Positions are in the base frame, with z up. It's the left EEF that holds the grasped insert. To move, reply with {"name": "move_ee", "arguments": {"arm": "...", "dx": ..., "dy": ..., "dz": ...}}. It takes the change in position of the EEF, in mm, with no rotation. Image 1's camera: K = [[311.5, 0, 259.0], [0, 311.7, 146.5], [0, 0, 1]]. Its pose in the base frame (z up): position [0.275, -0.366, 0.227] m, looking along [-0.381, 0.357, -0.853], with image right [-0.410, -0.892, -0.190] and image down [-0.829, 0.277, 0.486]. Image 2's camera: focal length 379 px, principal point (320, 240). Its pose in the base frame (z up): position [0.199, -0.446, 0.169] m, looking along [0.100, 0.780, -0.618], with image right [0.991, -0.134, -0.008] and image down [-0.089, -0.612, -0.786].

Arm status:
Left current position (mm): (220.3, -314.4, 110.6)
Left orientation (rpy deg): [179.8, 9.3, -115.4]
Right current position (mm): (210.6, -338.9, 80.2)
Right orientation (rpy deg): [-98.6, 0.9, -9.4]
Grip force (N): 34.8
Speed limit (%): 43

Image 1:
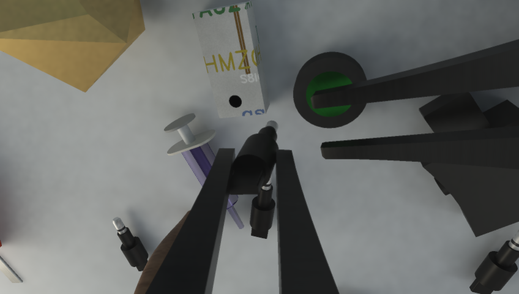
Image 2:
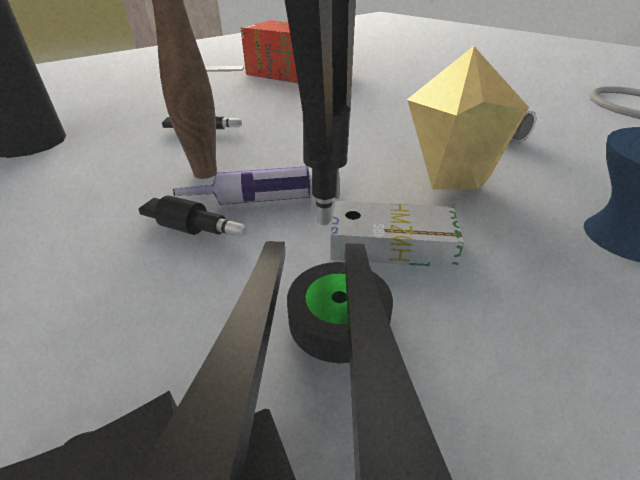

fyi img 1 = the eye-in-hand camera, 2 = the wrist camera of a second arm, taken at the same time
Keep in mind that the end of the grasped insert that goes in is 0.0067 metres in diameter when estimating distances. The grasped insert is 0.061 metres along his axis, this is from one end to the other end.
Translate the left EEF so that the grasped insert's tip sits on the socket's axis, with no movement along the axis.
{"name": "move_ee", "arguments": {"arm": "left", "dx": 16.9, "dy": 18.3, "dz": 0.0}}
